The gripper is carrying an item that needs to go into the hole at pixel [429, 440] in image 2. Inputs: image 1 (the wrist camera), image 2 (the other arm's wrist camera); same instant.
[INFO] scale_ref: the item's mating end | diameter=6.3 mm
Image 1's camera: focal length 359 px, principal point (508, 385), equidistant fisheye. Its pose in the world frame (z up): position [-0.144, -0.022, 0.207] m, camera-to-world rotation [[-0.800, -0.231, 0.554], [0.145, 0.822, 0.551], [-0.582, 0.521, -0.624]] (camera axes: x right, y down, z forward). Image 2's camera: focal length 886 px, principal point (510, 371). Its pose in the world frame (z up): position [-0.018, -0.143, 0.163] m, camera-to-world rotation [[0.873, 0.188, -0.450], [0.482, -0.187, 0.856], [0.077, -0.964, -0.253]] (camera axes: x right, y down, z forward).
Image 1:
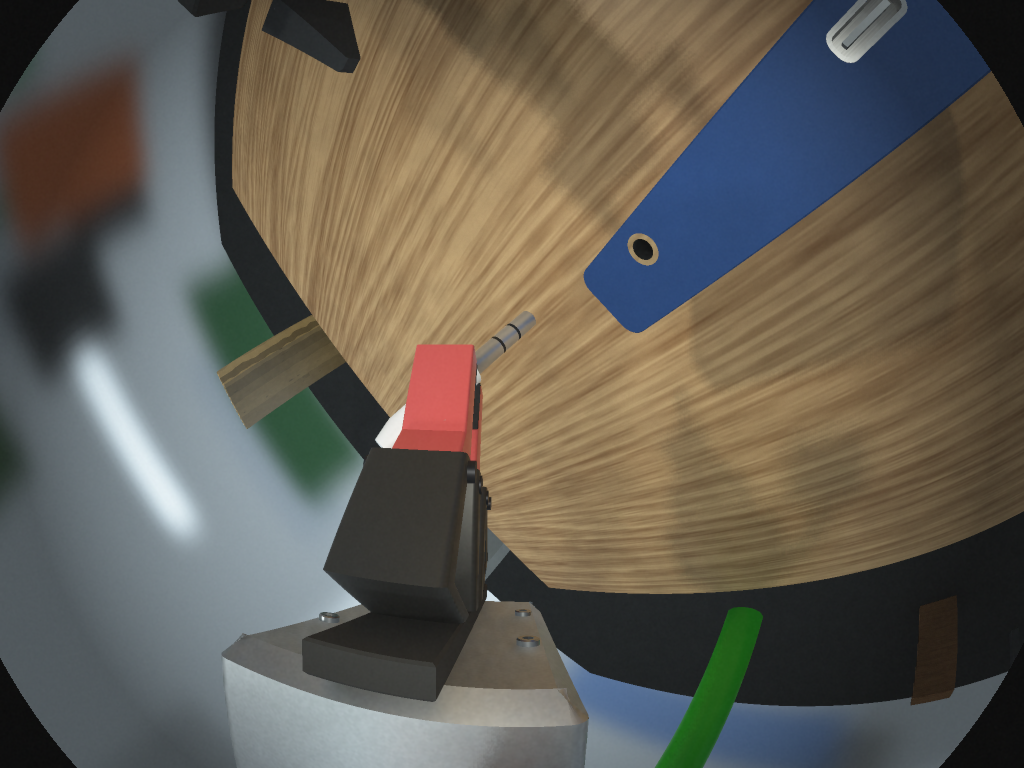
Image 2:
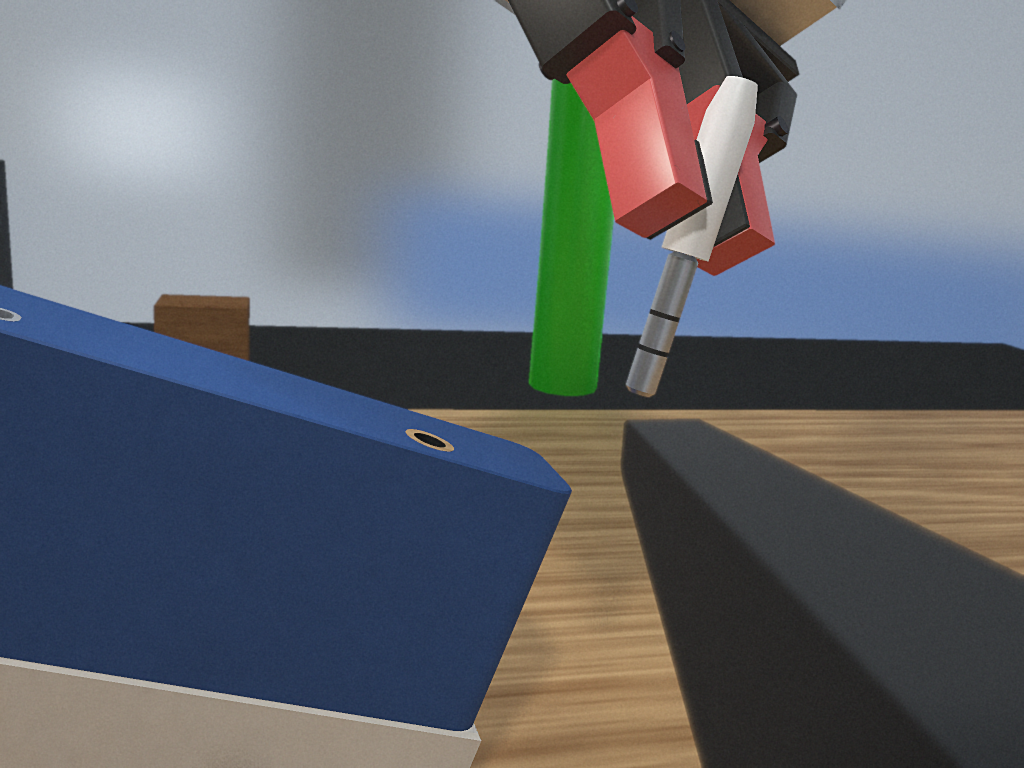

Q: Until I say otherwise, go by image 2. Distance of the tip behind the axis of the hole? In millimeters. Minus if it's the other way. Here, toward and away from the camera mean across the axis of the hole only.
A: 5.7
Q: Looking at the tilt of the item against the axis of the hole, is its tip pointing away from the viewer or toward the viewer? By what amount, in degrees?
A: 0.6 deg away
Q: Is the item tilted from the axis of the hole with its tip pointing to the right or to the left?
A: right
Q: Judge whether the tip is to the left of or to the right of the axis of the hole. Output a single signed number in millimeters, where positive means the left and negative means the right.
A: -36.5
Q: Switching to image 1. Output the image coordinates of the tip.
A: (530, 317)
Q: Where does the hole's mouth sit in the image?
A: (642, 249)
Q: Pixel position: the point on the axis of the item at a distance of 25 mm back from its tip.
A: (480, 360)
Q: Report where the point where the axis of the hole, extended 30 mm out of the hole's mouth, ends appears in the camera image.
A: (586, 298)
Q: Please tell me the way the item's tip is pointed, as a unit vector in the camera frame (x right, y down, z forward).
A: [0.65, -0.63, 0.42]
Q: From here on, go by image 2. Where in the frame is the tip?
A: (639, 393)
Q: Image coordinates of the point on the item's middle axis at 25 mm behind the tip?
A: (677, 278)
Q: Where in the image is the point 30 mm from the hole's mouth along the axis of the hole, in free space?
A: (482, 306)
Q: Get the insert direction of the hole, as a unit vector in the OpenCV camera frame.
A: [-0.37, 0.92, 0.14]
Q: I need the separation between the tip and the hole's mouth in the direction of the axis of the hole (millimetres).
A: 25.0
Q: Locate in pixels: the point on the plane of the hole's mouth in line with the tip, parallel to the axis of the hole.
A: (592, 501)
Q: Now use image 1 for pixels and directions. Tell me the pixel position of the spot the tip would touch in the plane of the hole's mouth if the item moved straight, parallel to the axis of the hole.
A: (574, 281)
